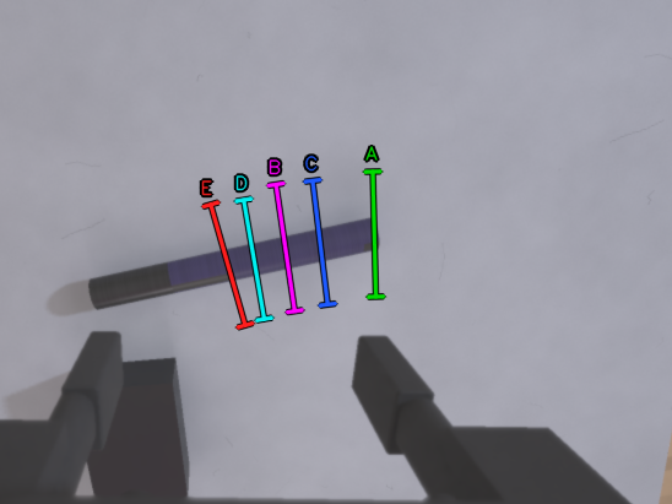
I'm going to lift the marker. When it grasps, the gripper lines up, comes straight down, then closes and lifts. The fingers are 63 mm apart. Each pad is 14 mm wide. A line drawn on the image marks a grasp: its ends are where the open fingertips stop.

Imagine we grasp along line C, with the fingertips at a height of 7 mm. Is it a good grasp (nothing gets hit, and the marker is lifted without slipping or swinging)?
Yes
